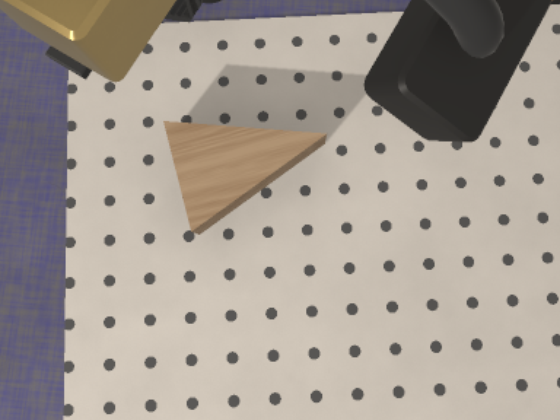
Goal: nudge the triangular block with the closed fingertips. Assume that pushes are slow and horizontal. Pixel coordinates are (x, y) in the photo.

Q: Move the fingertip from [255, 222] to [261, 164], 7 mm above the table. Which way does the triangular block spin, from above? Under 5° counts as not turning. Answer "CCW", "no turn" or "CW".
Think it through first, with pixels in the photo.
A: In the photo, it goes mostly up.
The center of mass is at [230, 165].
The push's line passes right of the center of mass.
Pushing up, right of the center of mass, turns it counterclockwise.
Answer: CCW
